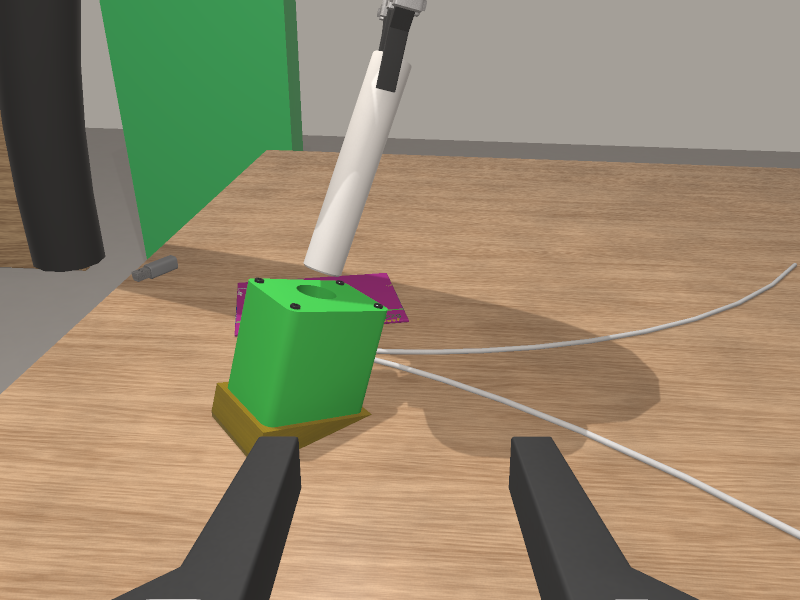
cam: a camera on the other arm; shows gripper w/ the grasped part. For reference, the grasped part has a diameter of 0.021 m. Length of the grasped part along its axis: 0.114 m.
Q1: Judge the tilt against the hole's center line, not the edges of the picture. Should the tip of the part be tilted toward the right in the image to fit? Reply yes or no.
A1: yes

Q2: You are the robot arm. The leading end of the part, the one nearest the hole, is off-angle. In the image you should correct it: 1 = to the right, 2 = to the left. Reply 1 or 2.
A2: 1

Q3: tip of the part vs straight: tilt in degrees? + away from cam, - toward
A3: -8°

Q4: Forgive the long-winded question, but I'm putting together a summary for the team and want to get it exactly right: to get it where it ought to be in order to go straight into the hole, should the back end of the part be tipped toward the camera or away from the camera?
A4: Toward

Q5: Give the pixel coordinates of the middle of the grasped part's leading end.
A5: (321, 270)

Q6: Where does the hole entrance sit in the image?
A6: (316, 291)

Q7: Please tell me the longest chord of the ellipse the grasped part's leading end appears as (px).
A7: 36 px

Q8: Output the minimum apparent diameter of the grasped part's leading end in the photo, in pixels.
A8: 4 px

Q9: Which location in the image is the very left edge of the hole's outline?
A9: (296, 287)

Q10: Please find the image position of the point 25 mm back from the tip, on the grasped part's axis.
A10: (336, 226)

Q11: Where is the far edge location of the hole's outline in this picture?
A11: (317, 286)

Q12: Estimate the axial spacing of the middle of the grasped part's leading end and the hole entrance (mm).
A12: 12.0 mm

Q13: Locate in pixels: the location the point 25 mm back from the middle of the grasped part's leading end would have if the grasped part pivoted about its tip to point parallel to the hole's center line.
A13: (332, 225)

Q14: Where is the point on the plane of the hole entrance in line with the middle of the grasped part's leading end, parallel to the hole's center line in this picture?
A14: (316, 291)

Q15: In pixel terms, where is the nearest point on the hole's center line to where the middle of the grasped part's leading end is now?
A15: (321, 270)
